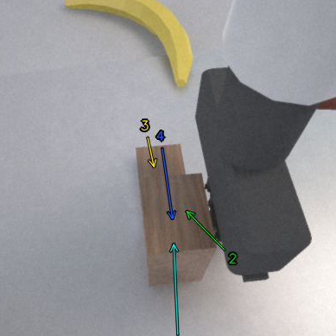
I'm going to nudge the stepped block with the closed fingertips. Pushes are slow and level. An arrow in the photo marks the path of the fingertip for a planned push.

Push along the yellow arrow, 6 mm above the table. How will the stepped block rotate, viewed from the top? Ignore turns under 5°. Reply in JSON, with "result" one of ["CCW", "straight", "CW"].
{"result": "straight"}
